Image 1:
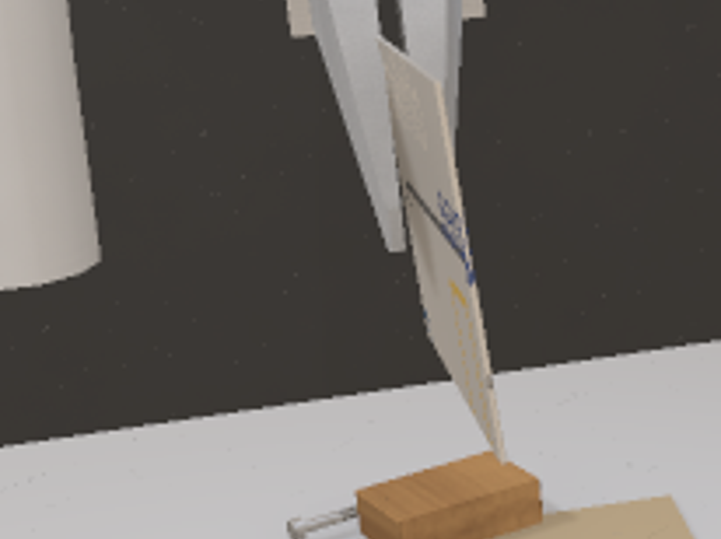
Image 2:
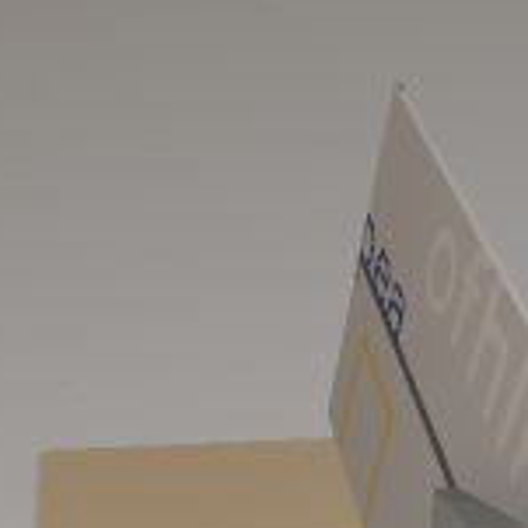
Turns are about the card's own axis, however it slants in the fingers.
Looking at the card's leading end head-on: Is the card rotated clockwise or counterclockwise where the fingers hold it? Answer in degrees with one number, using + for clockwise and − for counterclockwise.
-3
